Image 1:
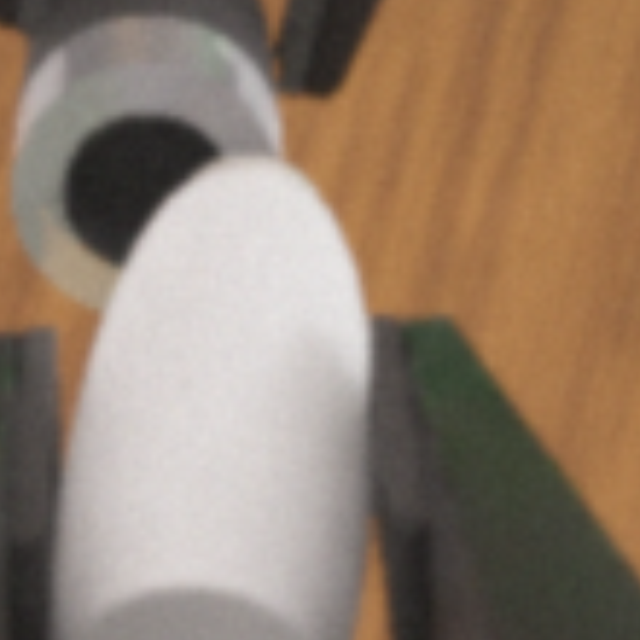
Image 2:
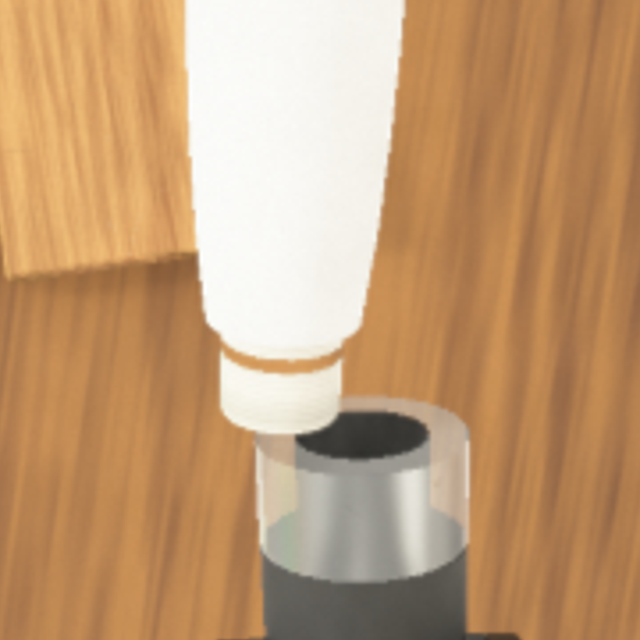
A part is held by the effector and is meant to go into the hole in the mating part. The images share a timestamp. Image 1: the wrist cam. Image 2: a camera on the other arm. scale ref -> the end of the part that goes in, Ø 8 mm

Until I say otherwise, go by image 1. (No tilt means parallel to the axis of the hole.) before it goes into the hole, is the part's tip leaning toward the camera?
no
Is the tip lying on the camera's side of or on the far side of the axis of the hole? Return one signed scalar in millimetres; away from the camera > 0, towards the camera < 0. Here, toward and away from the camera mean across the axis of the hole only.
1
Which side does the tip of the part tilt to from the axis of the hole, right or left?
right
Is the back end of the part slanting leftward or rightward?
It slants leftward.
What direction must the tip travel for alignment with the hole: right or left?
left
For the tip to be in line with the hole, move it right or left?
left
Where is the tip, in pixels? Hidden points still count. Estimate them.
(249, 227)
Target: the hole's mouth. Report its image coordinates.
(147, 193)
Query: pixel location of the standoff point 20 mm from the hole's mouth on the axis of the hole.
(146, 349)
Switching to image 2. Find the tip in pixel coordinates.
(279, 409)
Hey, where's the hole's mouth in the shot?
(361, 434)
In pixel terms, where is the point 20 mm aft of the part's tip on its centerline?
(291, 108)
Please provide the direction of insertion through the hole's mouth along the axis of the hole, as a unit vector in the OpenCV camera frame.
[0.02, 0.86, 0.51]
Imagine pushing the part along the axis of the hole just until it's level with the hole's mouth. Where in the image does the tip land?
(280, 436)
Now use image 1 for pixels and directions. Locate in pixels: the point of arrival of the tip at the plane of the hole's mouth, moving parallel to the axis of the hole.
(248, 213)
